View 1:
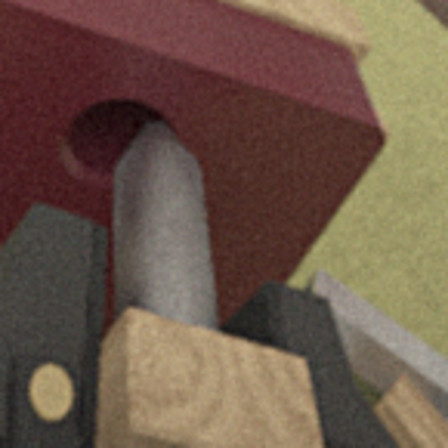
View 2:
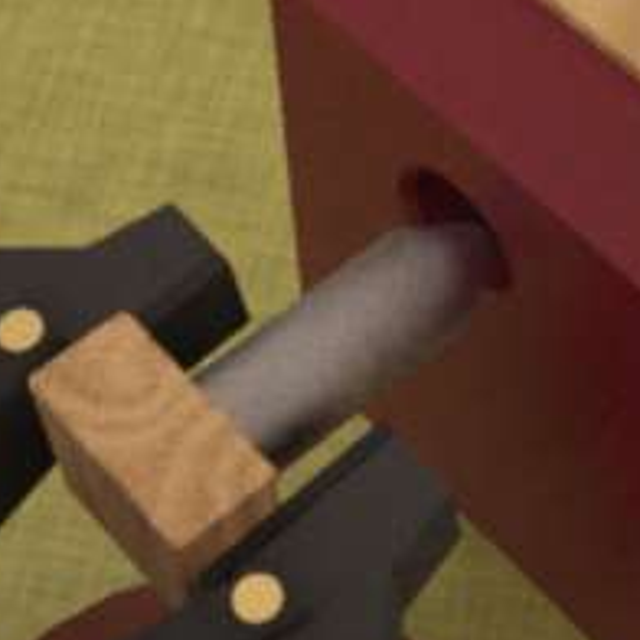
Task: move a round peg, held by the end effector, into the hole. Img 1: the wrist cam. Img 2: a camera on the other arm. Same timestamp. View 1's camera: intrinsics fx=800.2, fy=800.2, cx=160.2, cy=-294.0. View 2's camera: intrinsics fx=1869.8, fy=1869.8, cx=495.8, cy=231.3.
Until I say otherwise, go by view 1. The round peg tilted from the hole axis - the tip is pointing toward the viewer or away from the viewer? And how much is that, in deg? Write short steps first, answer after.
If it were straight, the round peg would be seen about 47° from end-on
It's seen about 48° from end-on
Its rear end leans 48 - 47 = 1° away from the viewer, so its tip points toward the viewer
Answer: 1 deg toward

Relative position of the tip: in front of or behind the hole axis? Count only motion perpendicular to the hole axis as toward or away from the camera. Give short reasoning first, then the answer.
View 1: tip at [154, 133], hole at [118, 144]
View 2: tip at [482, 239], hole at [455, 237]
Let g be the gap along the axis, d the offset away from view 1's camera, and s the offset to the right in view 1
s ≈ 6.0 mm
In view 1 it looks -1.3 mm out along the axis: 0.74 g + 0.67 d - 0.02 s = -1.3
In view 2 it looks 1.9 mm across the axis (down is positive): 0.82 d + 0.58 s = 1.9
Solving: g = 0.1 mm, d = -1.9 mm
Answer: In front

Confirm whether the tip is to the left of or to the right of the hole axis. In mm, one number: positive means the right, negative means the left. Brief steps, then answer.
Tip at [154, 133], hole at [118, 144]
Gap along the axis ≈ 0.1 mm
Pushed straight in, it lands at [154, 132]
Its miss has a component of 37.0 px to the right
Scale that way ≈ 6.16 px/mm
Offset = 37.0 / 6.16 = 6.0 mm
Answer: 6.0

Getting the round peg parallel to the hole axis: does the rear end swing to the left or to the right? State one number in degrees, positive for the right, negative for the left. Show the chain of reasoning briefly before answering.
Tip at [154, 133]
30 mm back along its center line: [167, 331]
If it were straight, that would be at [169, 329]
The difference has a component of 3.0 px to the left
At about 7.88 px/mm, that's 3.0 / 7.88 = 0.4 mm
Its rear end leans asin(0.4 / 30) = 1° that way, so its tip points to the right
Answer: 1

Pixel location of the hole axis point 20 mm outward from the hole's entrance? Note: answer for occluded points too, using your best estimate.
[121, 265]

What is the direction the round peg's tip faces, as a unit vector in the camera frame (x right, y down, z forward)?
[-0.06, -0.34, 0.94]

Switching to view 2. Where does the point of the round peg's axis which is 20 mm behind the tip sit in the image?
[340, 347]

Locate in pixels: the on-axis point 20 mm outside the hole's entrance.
[315, 340]

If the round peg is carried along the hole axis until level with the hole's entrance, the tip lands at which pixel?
[483, 238]
